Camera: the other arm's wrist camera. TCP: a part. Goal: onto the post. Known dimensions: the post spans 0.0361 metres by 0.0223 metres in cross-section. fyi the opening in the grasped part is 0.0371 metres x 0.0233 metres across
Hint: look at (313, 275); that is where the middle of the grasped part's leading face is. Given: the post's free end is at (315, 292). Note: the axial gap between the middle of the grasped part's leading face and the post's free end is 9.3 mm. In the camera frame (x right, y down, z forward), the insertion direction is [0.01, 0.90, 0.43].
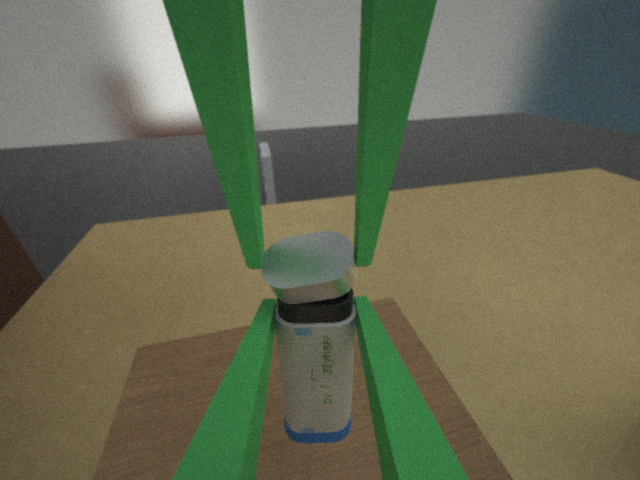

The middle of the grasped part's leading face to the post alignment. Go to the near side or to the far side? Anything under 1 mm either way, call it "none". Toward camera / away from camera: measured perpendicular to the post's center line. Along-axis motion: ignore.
none
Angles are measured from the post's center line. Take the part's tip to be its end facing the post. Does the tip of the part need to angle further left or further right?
Further left
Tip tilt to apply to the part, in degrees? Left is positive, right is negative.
+11°
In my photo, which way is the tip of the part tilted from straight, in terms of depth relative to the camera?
Away from the camera
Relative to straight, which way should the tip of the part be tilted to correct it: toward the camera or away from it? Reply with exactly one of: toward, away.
toward
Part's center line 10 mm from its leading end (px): (309, 264)
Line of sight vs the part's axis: 32°
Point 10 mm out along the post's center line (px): (314, 274)
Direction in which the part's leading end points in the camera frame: [0.19, 0.59, 0.79]
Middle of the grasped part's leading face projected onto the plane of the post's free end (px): (314, 292)
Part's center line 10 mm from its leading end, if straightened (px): (313, 256)
